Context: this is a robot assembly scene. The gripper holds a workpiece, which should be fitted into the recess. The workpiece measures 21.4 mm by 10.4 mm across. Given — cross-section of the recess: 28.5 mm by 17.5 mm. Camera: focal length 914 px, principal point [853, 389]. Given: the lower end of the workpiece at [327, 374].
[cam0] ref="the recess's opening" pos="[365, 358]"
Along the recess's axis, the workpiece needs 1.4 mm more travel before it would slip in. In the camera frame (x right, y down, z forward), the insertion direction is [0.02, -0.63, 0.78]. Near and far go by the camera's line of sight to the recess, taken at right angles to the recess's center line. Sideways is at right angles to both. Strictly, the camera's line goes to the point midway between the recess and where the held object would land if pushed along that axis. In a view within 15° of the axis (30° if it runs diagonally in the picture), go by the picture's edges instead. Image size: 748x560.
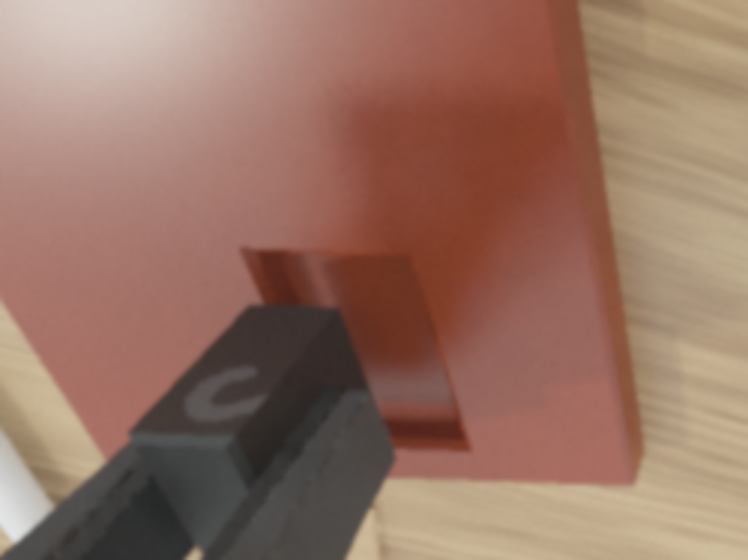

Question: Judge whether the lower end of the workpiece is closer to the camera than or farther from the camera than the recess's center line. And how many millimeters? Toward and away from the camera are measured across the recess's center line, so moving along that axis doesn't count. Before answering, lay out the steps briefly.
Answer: Leading end at [327, 374], recess at [365, 358]
Gap along the axis ≈ 1.4 mm
Pushed straight in, it lands at [332, 367]
Its miss has a component of 24.1 px farther from the camera
Scale that way ≈ 5.74 px/mm
Offset = 24.1 / 5.74 = 4.2 mm
=> Farther, 4.2 mm
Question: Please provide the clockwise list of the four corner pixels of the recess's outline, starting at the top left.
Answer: [251, 256], [404, 261], [463, 445], [332, 441]
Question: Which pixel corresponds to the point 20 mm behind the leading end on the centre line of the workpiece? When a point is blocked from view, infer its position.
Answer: [240, 488]
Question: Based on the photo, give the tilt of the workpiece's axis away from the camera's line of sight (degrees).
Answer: 47°
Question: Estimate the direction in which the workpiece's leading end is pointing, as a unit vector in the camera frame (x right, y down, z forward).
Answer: [0.02, -0.63, 0.78]
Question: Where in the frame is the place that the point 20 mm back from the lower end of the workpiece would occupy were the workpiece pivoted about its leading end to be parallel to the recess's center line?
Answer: [240, 488]
